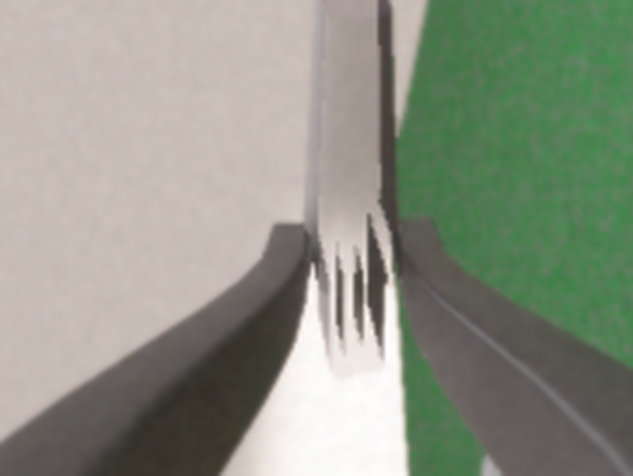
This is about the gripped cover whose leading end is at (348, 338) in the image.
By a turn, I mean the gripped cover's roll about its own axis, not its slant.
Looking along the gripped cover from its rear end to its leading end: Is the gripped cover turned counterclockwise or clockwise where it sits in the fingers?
Counterclockwise
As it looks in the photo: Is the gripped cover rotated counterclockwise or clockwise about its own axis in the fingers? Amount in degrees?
Counterclockwise, 11°
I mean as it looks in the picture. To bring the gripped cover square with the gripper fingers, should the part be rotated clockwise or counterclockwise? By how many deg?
Clockwise, 11°
